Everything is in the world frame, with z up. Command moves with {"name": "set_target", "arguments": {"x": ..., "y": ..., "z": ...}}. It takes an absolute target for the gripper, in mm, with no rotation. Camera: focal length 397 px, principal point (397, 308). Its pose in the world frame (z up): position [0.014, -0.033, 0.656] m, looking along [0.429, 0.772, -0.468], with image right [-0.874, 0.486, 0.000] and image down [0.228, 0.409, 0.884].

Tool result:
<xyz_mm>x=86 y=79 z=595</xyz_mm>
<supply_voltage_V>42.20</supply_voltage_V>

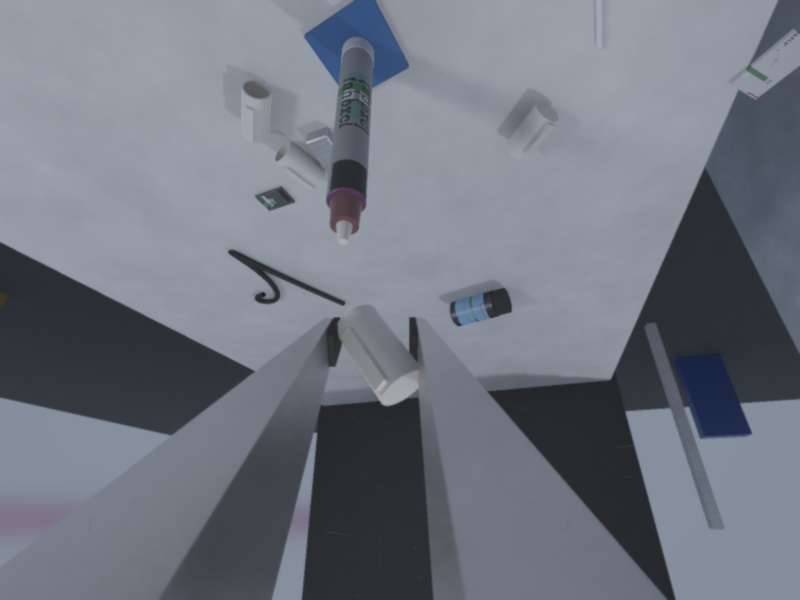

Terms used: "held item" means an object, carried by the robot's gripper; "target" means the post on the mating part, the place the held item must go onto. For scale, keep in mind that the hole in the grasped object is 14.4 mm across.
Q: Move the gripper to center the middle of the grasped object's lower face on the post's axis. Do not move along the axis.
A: {"name": "set_target", "arguments": {"x": 91, "y": 74, "z": 595}}

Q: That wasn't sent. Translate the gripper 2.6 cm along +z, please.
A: {"name": "set_target", "arguments": {"x": 86, "y": 79, "z": 621}}
